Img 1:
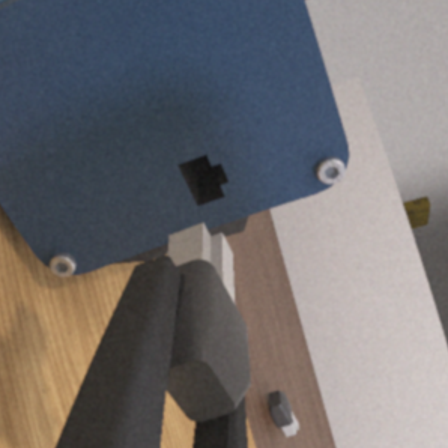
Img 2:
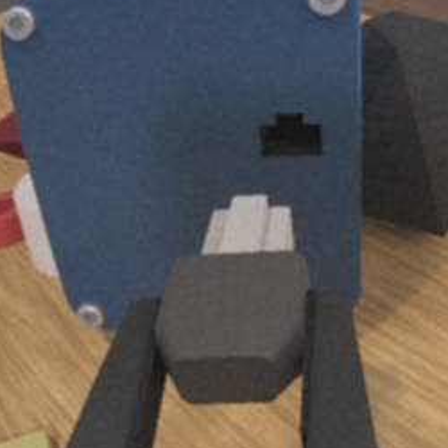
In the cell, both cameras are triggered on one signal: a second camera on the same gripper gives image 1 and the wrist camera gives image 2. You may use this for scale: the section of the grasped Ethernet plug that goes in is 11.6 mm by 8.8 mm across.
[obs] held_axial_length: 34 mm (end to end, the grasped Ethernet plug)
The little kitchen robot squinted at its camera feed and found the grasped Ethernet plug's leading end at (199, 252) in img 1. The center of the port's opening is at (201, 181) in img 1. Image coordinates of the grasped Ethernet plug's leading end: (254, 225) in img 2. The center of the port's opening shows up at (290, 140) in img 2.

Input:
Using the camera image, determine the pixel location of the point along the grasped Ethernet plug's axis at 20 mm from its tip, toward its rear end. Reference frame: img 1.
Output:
(198, 326)
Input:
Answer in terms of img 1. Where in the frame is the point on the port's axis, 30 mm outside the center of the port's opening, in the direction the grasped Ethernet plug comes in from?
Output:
(199, 258)
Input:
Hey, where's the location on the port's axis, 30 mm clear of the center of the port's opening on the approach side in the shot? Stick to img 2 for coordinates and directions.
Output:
(277, 223)
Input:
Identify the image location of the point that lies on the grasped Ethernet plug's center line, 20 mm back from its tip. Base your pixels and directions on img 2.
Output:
(238, 307)
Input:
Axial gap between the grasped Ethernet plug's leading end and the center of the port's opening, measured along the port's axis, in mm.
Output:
32.9 mm
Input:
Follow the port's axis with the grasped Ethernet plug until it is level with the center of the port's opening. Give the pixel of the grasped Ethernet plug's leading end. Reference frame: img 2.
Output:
(273, 133)
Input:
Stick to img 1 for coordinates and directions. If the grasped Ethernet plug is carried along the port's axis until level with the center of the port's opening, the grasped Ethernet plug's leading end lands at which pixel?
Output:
(202, 167)
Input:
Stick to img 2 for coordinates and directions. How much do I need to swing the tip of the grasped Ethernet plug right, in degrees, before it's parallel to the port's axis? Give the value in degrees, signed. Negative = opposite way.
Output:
0.0
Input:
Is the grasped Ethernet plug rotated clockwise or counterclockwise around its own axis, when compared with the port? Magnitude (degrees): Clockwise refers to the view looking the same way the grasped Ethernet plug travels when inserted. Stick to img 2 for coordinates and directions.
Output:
1.5° counterclockwise
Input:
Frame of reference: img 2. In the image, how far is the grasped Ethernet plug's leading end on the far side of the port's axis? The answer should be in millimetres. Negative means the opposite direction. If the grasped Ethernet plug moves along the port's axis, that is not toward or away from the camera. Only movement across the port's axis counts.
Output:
-0.7
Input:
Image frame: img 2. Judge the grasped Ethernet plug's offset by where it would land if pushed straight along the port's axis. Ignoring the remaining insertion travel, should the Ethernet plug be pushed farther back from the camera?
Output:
Yes.
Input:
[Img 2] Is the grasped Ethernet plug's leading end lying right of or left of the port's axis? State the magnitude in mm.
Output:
3.5 mm left
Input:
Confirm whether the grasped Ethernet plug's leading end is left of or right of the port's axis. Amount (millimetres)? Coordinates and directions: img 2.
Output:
3.5 mm left
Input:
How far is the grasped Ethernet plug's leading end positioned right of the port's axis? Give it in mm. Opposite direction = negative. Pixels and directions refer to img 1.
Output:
+0.1
